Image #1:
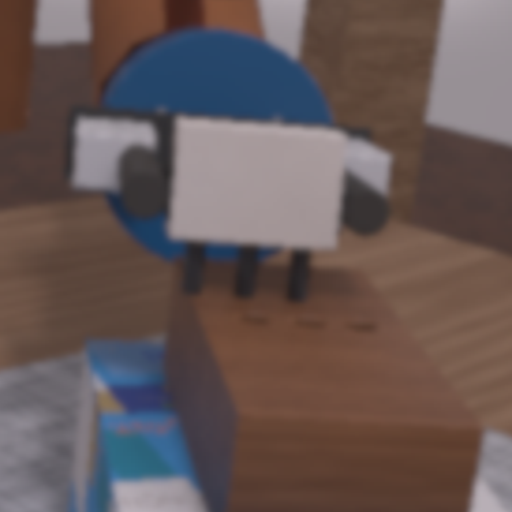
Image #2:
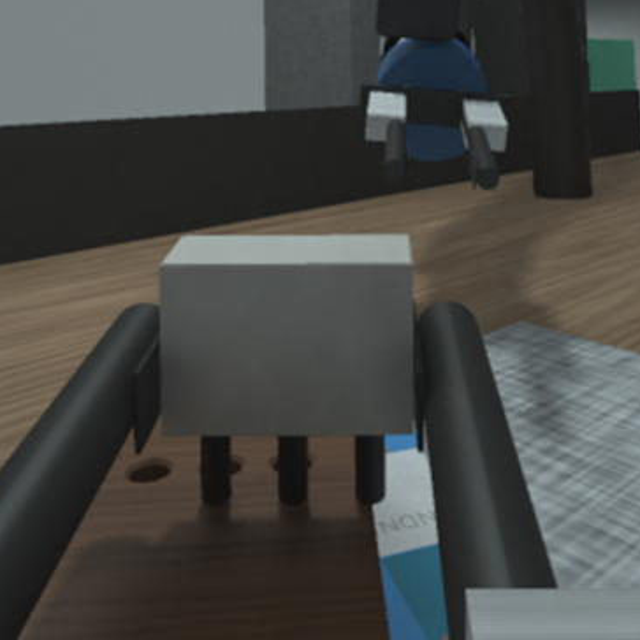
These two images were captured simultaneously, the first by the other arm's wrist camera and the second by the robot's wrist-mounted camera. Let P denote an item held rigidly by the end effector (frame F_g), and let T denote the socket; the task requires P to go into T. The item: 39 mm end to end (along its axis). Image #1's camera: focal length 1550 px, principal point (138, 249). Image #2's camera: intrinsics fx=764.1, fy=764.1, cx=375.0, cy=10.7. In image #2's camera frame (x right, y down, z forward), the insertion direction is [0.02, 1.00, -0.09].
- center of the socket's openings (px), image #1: (308, 321)
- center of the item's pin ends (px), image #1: (244, 297)
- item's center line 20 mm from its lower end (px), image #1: (252, 210)
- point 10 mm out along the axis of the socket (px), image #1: (314, 278)
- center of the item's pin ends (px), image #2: (293, 495)
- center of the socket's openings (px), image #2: (221, 465)
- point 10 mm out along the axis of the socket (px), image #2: (221, 404)
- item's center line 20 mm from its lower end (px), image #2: (292, 369)
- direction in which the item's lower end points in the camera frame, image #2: [0.01, 1.00, 0.04]
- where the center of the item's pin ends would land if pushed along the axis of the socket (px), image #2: (293, 499)
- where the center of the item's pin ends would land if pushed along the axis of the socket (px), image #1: (243, 300)

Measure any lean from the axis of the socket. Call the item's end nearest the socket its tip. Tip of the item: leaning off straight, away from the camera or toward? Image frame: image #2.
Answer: Away

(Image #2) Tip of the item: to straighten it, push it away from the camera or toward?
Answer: Toward

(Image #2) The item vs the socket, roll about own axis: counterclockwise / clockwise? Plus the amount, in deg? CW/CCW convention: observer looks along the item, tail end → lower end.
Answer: 4.5° clockwise

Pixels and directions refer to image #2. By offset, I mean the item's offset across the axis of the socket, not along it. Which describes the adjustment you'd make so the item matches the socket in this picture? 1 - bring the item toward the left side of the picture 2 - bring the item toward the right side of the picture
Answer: 1

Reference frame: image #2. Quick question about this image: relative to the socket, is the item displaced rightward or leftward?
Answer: It's displaced rightward.

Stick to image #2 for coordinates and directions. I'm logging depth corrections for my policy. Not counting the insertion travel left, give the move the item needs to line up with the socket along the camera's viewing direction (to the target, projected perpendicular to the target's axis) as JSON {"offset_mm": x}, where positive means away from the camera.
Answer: {"offset_mm": 13}

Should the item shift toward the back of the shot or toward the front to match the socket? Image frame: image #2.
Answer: Toward the back

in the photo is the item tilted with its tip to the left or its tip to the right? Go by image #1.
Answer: right
